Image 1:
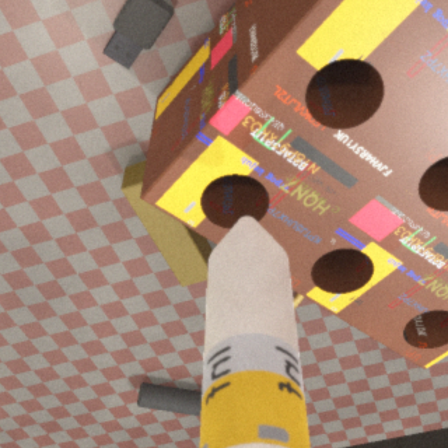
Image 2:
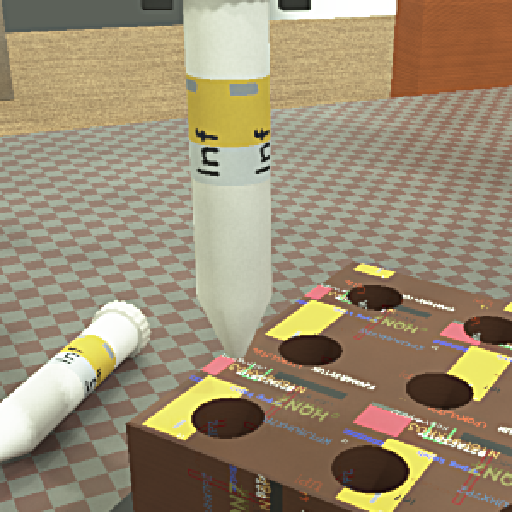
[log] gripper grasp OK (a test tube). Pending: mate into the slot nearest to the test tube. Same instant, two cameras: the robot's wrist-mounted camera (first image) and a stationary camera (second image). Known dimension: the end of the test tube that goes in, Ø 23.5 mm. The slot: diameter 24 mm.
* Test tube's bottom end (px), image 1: (246, 223)
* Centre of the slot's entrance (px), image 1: (234, 202)
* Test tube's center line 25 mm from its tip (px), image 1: (248, 275)
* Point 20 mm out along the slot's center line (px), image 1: (235, 240)
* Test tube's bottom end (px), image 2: (236, 354)
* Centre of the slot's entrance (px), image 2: (227, 417)
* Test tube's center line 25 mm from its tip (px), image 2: (234, 283)
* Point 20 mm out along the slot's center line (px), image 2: (226, 364)
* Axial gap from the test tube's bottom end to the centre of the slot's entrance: 20 mm
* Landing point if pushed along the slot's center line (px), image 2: (237, 405)
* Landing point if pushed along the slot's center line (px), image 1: (245, 187)
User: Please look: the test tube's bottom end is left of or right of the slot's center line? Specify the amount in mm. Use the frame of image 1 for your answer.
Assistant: 4 mm right
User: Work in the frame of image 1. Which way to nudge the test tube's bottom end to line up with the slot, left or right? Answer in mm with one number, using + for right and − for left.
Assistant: -4
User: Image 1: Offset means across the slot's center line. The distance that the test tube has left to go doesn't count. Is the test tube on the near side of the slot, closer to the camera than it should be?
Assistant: Yes
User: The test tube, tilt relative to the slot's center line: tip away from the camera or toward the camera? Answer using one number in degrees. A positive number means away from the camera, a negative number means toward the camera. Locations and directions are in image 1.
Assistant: 3.6
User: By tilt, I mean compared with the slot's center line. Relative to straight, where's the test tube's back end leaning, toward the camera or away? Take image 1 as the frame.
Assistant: It's leaning toward the camera.
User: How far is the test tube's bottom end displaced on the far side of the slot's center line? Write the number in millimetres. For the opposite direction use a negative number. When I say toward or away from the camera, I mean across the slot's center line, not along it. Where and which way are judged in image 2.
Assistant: 7
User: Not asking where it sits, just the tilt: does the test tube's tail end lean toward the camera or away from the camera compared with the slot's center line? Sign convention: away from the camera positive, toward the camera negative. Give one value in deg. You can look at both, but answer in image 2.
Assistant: 3.5
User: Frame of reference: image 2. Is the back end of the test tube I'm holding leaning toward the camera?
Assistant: No.
